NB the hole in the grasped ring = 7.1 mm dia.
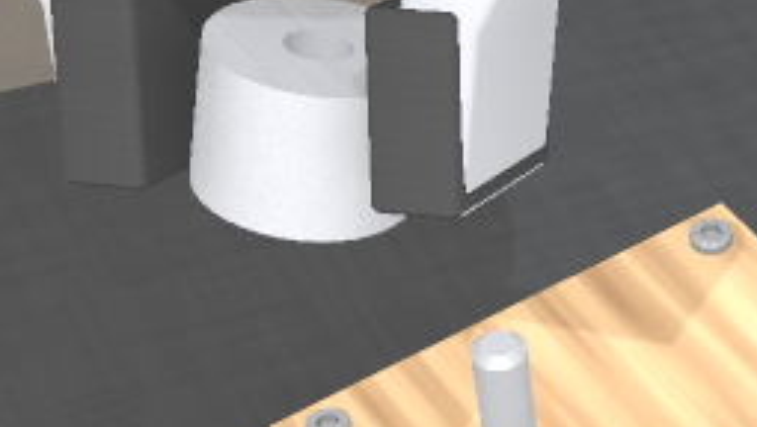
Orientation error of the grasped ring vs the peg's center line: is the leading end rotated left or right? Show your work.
Leading end at (302, 186)
10 mm back along its center line: (312, 101)
If it were straight, that would be at (288, 113)
The difference has a component of 25.3 px right
At about 10.04 px/mm, that's 25.3 / 10.04 = 2.5 mm
Its back end leans asin(2.5 / 10) = 14° that way, so its leading end points left
Final answer: left
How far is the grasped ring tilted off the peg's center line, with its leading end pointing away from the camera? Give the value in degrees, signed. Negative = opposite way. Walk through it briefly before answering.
If it were straight, the grasped ring would be seen about 48° from end-on
It's seen about 61° from end-on
Its back end leans 61 - 48 = 13° away from the camera, so its leading end points towards the camera
Final answer: -13
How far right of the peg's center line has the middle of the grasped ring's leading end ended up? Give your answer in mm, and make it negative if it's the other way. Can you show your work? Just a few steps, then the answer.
Leading end at (302, 186), peg at (497, 343)
Gap along the axis ≈ 24.2 mm
Pushed straight on, it lands at (334, 348)
Its miss has a component of 162.2 px left
Scale that way ≈ 9.15 px/mm
Offset = 162.2 / 9.15 = 17.7 mm
Final answer: -17.7
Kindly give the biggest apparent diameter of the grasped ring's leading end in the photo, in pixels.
225
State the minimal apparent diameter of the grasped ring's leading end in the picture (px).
107
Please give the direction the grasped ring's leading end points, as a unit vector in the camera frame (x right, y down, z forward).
[-0.19, 0.85, 0.49]
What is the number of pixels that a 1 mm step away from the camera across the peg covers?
6.5
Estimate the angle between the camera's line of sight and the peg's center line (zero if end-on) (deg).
44
